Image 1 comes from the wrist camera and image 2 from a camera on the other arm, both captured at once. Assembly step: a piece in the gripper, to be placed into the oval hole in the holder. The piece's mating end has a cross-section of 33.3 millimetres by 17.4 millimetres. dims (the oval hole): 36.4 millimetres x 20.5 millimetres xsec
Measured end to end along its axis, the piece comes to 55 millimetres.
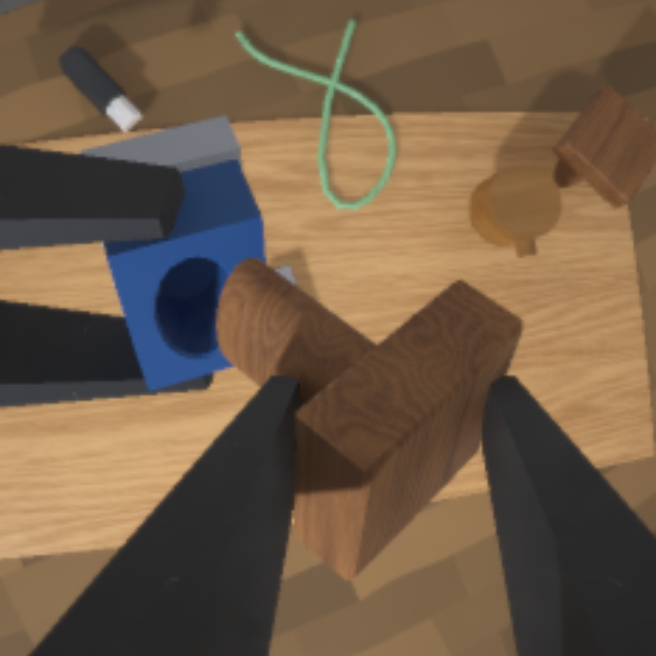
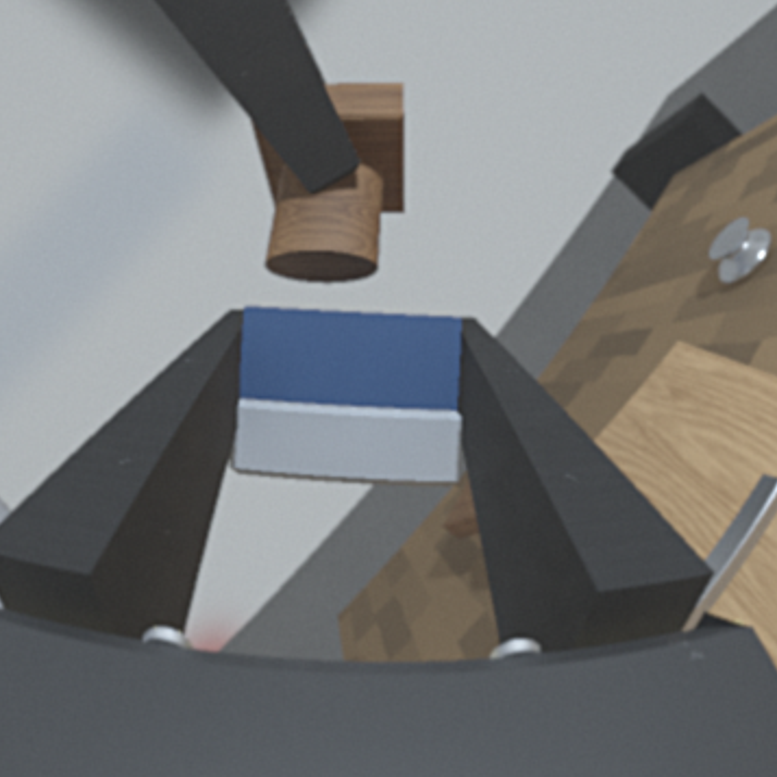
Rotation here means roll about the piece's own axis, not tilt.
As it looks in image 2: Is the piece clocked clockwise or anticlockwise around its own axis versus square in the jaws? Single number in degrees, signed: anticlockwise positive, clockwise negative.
10
